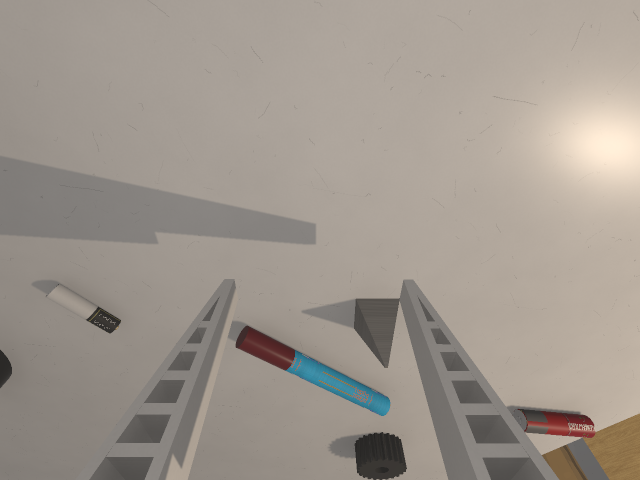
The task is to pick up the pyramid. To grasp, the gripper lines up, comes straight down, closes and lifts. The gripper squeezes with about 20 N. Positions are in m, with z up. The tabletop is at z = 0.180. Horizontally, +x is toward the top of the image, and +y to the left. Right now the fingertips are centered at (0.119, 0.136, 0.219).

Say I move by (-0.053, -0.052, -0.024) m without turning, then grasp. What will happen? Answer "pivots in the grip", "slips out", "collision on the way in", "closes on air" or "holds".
holds

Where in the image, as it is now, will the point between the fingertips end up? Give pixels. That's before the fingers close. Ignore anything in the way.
(400, 325)

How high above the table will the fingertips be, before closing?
0.014 m

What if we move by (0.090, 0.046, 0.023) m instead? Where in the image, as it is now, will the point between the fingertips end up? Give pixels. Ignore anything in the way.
(144, 97)

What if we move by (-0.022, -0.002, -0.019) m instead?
(322, 295)

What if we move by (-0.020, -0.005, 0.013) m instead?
(328, 338)

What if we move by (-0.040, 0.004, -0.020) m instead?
(312, 316)

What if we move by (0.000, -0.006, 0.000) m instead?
(331, 289)

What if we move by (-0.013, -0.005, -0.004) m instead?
(329, 302)
